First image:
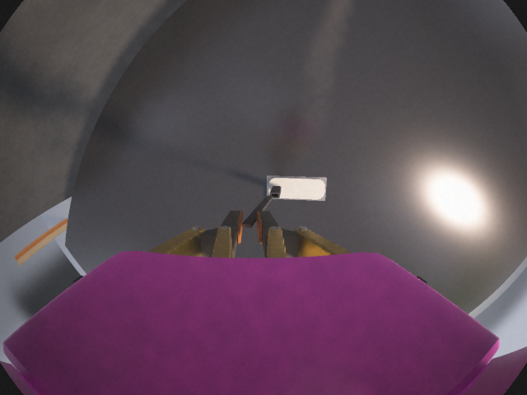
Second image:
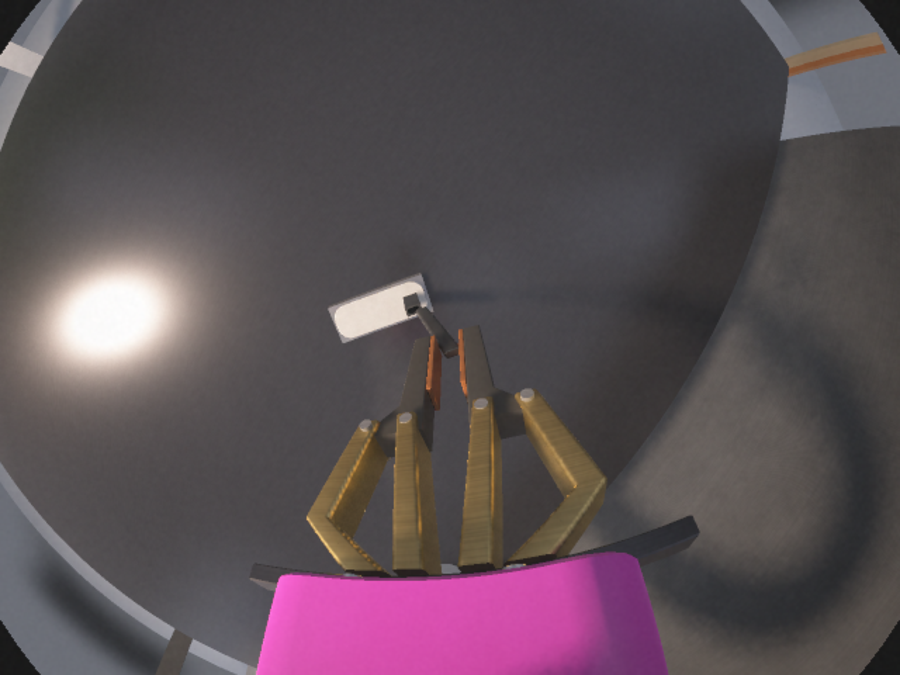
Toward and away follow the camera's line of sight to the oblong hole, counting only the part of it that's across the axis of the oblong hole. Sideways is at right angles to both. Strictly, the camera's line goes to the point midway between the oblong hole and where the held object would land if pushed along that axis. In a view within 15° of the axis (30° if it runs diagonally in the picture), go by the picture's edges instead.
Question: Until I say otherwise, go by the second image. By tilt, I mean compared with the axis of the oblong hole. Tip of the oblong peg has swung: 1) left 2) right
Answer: 1
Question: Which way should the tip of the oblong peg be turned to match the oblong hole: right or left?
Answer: Right
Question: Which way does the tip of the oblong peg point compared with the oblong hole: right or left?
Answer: Left
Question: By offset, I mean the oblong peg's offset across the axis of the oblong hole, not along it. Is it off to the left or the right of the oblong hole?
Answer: right
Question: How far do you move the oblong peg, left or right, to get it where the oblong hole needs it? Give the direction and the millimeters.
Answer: 5.1 mm left
